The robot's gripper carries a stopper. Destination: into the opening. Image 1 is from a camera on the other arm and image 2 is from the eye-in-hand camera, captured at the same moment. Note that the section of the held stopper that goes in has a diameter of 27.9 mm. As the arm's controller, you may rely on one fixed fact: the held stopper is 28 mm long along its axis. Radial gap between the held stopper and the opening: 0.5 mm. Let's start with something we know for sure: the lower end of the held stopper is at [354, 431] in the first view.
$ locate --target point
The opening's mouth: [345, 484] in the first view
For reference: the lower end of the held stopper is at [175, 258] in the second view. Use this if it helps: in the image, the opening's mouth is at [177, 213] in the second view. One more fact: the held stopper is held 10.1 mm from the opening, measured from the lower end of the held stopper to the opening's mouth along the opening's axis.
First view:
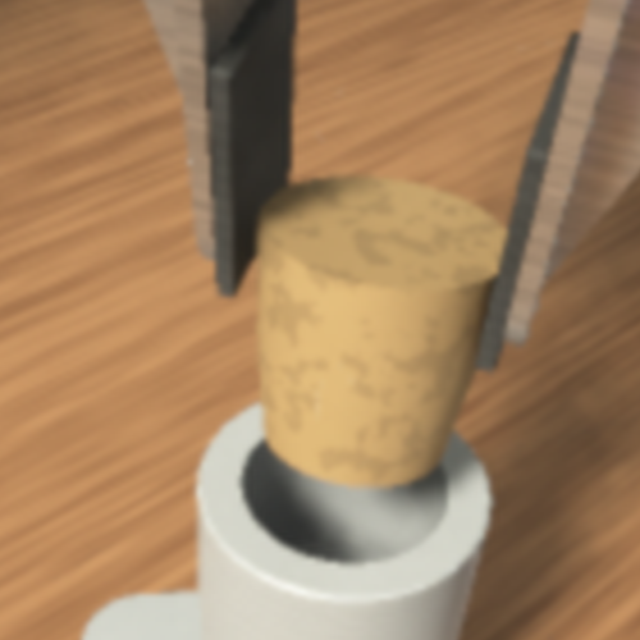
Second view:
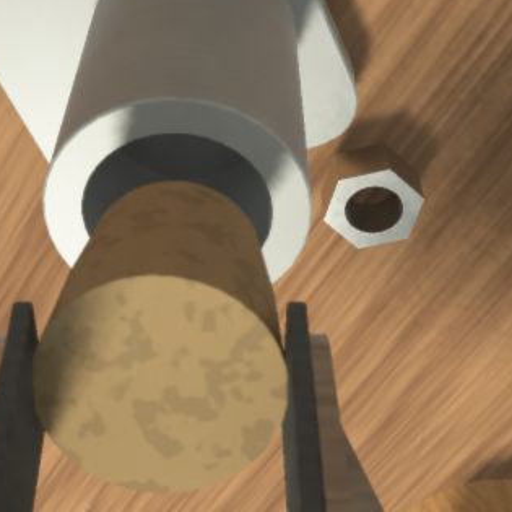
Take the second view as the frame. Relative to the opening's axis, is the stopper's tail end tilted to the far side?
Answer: No
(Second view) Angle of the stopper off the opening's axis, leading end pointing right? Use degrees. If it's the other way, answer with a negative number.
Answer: 1.2
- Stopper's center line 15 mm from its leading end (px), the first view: [370, 330]
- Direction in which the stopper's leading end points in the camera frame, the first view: [-0.11, 0.75, 0.65]
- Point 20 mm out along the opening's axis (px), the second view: [168, 308]
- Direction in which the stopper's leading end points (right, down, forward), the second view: [0.03, -0.31, 0.95]
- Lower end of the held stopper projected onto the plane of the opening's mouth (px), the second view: [179, 213]
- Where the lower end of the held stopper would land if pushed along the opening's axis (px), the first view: [348, 484]
